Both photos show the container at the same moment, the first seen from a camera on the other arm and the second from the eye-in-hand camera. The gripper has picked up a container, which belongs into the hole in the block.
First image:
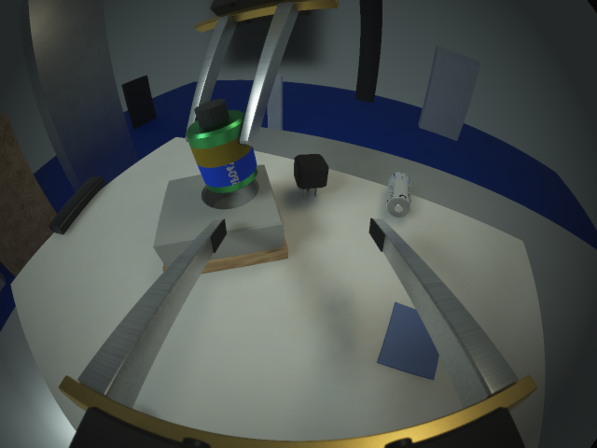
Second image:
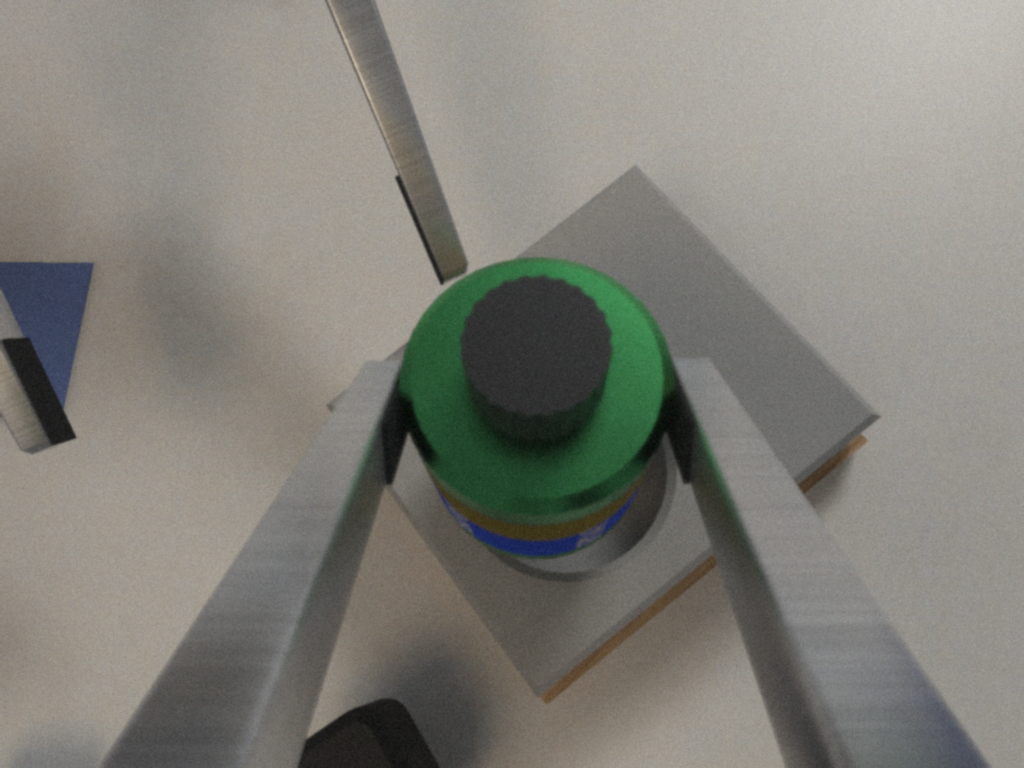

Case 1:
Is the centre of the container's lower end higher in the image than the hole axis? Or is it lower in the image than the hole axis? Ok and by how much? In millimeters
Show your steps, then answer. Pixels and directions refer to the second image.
Bottom at [536, 457], hole at [564, 468]
Gap along the axis ≈ 13.5 mm
Pushed straight in, it lands at [543, 468]
Its miss has a component of 1.2 px toward the top of the picture
Scale that way ≈ 4.53 px/mm
Offset = 1.2 / 4.53 = 0.3 mm
Answer: Higher, 0.3 mm

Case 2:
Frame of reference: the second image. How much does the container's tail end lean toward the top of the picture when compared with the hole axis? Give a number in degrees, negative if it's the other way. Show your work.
Bottom at [536, 457]
50 mm back along its center line: [536, 368]
If it were straight, that would be at [502, 396]
The difference has a component of 27.3 px toward the top of the picture
At about 6.54 px/mm, that's 27.3 / 6.54 = 4.2 mm
Its tail end leans asin(4.2 / 50) = 5° that way, so its bottom points toward the bottom of the picture
Answer: 5
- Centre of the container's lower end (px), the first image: [232, 177]
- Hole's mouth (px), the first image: [229, 189]
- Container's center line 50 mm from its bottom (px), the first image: [213, 117]
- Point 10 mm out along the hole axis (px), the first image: [228, 179]
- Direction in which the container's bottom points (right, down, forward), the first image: [0.11, 0.67, 0.74]
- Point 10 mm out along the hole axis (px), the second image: [561, 460]
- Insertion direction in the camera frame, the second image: [0.13, 0.26, 0.96]
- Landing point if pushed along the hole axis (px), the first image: [234, 191]
